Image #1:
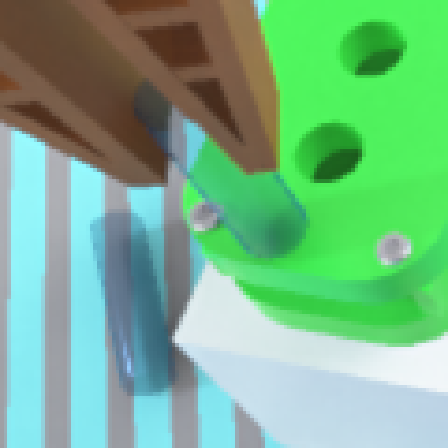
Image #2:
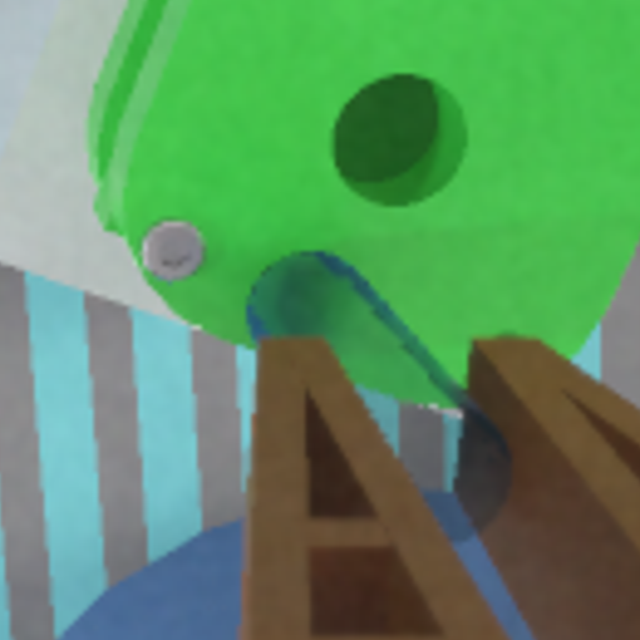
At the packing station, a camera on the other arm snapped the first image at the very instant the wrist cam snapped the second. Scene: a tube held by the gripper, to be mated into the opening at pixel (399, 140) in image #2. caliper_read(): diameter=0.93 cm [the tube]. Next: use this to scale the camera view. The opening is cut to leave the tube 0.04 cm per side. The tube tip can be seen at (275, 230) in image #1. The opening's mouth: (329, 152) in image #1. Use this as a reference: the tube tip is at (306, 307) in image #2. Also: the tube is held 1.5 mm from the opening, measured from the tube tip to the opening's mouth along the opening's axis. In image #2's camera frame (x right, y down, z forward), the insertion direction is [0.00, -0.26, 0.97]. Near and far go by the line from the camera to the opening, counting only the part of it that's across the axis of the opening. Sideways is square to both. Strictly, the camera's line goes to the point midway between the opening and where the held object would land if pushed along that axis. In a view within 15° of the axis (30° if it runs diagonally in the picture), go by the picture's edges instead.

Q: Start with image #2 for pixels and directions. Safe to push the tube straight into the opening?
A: Not yet. Shift the tube 6.5 mm right and 12.4 mm toward the top of the picture. Then push it straight in.
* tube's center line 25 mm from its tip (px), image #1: (205, 138)
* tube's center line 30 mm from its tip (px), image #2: (412, 448)
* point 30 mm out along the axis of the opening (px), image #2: (527, 247)
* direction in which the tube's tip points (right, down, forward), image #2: [0.00, -0.26, 0.97]
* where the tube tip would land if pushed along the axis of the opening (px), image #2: (301, 301)
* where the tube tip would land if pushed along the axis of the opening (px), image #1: (279, 235)
